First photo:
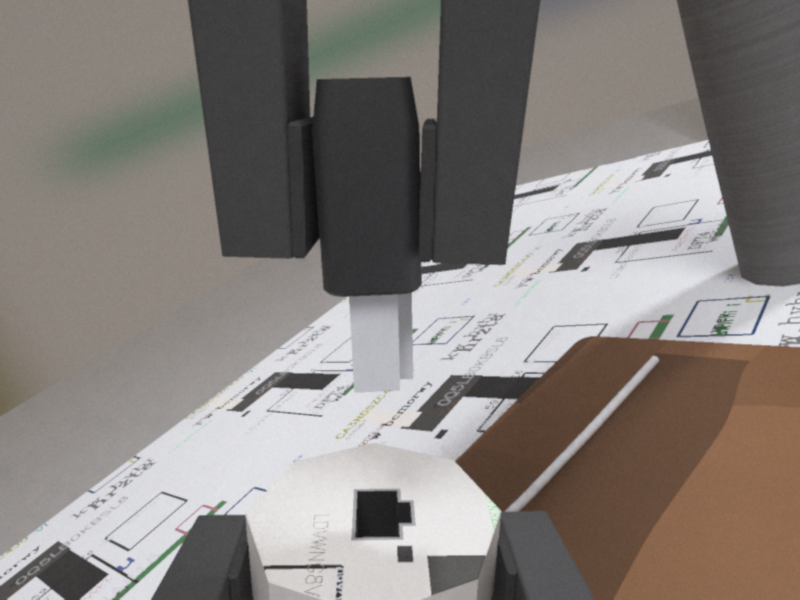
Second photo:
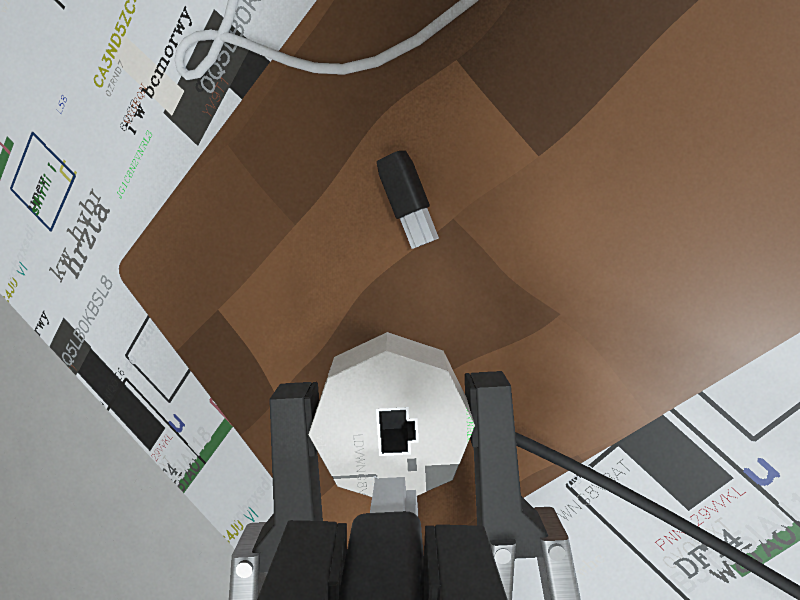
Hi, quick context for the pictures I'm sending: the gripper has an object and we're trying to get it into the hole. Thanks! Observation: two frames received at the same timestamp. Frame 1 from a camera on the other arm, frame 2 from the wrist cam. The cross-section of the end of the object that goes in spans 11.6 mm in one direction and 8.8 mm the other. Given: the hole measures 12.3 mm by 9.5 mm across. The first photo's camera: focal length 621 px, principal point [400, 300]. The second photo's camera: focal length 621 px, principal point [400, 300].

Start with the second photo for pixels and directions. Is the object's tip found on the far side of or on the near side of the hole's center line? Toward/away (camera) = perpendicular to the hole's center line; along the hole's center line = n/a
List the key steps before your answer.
The second photo: tip at [392, 500], hole at [393, 431]
The first photo: tip at [376, 374], hole at [377, 513]
Let g be the gap along the axis, d the offset away from the second photo's camera, and s the offset to the right in the second photo
s ≈ 0.0 mm
In the second photo it looks 14.9 mm out along the axis: 0.43 g + 0.9 d = 14.9
In the first photo it looks 20.0 mm out along the axis: 0.79 g - 0.62 d - 0.04 s = 20.0
Solving: g = 27.9 mm, d = 3.2 mm
Final answer: Far side
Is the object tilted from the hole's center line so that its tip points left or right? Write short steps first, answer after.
Tip at [392, 500]
30 mm back along its center line: [383, 595]
If it were straight, that would be at [390, 594]
The difference has a component of 7.1 px left
At about 5.72 px/mm, that's 7.1 / 5.72 = 1.2 mm
Its rear end leans asin(1.2 / 30) = 2° that way, so its tip points right
Final answer: Right
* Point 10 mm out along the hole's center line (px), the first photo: [377, 463]
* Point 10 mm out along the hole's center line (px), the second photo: [393, 449]
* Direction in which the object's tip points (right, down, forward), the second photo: [0.04, -0.24, 0.97]
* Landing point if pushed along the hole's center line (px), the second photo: [393, 443]
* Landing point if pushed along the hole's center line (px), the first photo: [375, 525]
